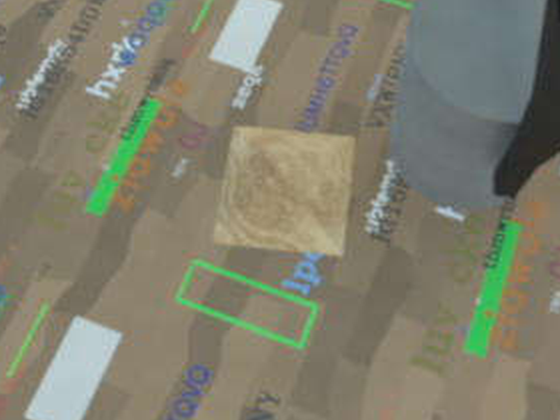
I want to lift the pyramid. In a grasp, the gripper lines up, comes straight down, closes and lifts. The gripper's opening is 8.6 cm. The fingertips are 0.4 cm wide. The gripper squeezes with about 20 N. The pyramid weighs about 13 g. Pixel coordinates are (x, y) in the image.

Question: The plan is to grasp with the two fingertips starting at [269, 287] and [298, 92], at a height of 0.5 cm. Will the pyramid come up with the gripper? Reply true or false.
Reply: false
